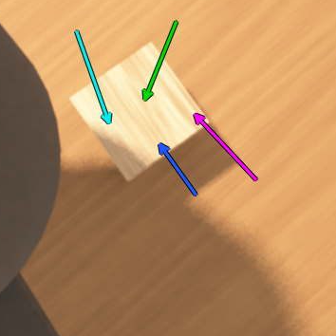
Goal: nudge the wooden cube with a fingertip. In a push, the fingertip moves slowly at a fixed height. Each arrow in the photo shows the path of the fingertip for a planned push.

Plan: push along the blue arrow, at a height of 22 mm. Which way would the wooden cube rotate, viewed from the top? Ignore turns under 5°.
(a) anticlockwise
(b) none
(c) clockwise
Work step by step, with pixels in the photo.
The push goes from [195, 194] to [160, 145].
In the photo, it goes mostly up.
The center of mass is at [138, 117].
The push's line passes through the center of mass.
Pushing up, through the center of mass, slides it with almost no turn.
Answer: b
